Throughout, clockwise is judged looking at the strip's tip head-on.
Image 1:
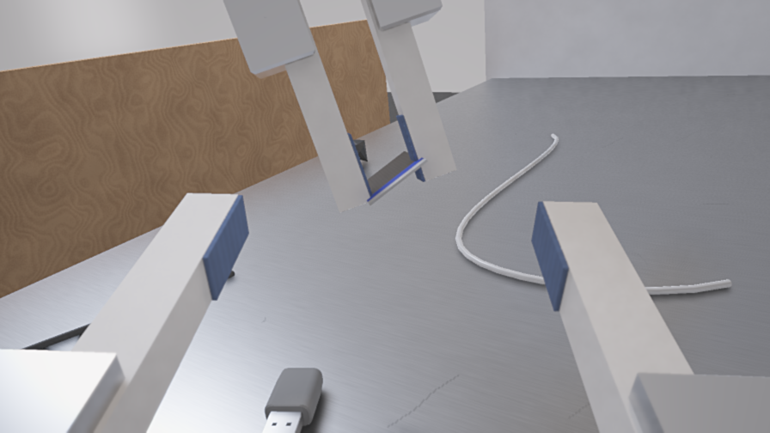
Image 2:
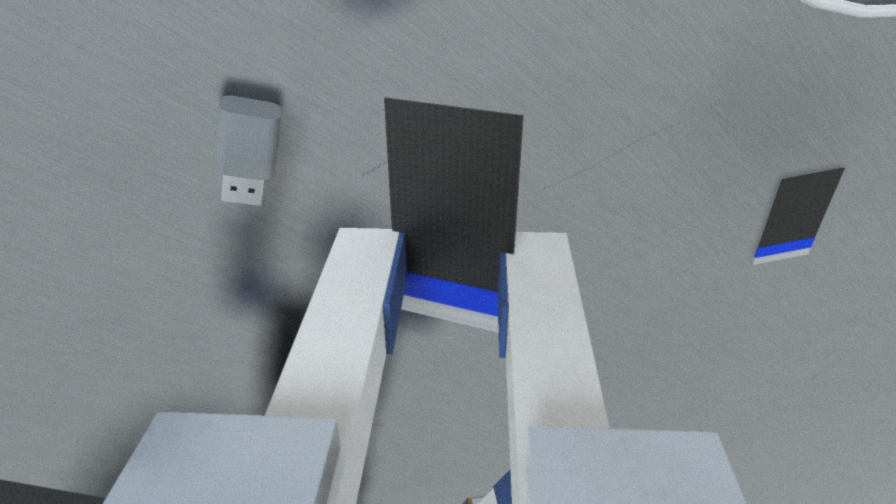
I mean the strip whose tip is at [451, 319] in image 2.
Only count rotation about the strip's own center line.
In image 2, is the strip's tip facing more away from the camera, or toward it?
away

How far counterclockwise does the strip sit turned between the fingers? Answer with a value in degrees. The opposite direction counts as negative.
+18
